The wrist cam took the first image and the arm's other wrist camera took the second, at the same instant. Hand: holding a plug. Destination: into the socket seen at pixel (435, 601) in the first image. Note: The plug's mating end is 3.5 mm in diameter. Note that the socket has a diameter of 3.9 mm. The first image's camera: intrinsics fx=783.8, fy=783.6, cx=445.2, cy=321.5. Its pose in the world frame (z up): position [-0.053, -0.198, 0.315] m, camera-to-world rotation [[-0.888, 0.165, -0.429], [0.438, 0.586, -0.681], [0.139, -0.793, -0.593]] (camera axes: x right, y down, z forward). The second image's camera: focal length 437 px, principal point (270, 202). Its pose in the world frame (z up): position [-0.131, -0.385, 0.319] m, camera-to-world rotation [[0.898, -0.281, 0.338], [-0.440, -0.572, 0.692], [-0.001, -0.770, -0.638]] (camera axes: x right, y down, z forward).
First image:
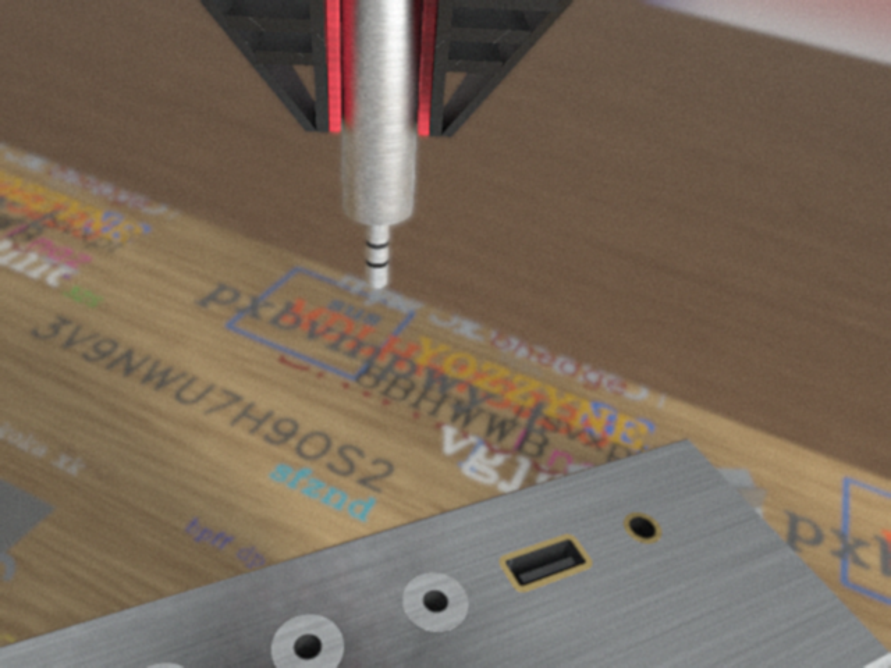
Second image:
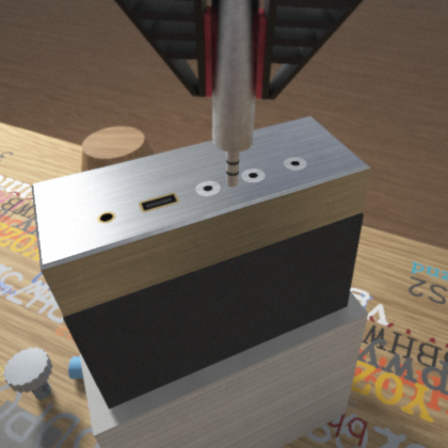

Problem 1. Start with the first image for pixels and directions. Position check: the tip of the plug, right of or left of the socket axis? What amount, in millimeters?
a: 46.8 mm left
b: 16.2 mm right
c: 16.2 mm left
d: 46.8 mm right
c
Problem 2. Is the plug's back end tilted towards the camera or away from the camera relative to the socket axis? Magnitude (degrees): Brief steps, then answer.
Tip at (376, 284)
30 mm back along its center line: (379, 104)
If it were straight, that would be at (395, 103)
The difference has a component of 2.5 px towards the camera
At about 2.84 px/mm, that's 2.5 / 2.84 = 0.9 mm
Its back end leans asin(0.9 / 30) = 2° that way, so its tip points away from the camera
So: 2° towards
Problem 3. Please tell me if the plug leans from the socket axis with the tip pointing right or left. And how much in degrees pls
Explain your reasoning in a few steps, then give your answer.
Tip at (376, 284)
30 mm back along its center line: (379, 104)
If it were straight, that would be at (395, 103)
The difference has a component of 15.2 px left
At about 7.38 px/mm, that's 15.2 / 7.38 = 2.1 mm
Its back end leans asin(2.1 / 30) = 4° that way, so its tip points right
So: 4° right
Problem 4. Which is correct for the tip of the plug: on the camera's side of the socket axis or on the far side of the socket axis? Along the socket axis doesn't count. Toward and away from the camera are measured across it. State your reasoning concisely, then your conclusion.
The first image: tip at (376, 284), socket at (435, 601)
The second image: tip at (232, 184), socket at (208, 188)
Let g be the gap along the axis, d the offset away from the first image's camera, and s the offset to the right in the first image
s ≈ -16.2 mm
In the first image it looks 44.1 mm out along the axis: 0.56 g + 0.82 d + 0.1 s = 44.1
In the second image it looks 0.3 mm out along the axis: 0.8 g - 0.59 d + 0.15 s = 0.3
Solving: g = 29.6 mm, d = 35.5 mm
So: Far side
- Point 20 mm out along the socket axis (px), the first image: (455, 512)
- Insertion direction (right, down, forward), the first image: [-0.14, 0.79, 0.59]
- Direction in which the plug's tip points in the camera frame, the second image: [-0.07, 0.78, 0.62]
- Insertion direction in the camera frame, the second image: [0.00, 0.77, 0.64]
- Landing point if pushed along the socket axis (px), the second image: (237, 256)
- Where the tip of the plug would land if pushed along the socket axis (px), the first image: (362, 417)
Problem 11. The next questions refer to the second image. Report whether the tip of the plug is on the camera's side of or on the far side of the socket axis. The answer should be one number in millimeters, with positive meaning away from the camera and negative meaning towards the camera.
-38.1
